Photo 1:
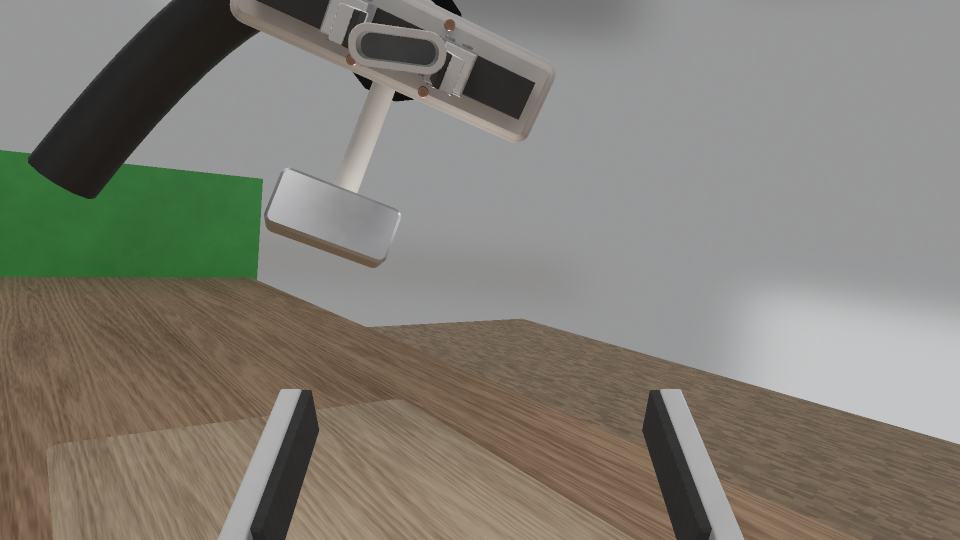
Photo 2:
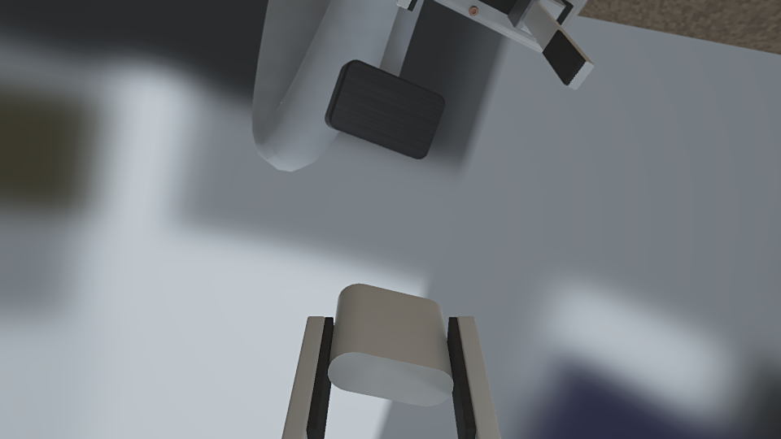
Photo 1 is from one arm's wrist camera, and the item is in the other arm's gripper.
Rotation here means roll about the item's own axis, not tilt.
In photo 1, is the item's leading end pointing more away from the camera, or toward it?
Toward
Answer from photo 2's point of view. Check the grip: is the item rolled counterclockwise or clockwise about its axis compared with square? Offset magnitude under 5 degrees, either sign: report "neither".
Clockwise
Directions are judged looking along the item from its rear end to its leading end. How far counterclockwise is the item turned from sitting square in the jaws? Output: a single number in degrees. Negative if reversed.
-17
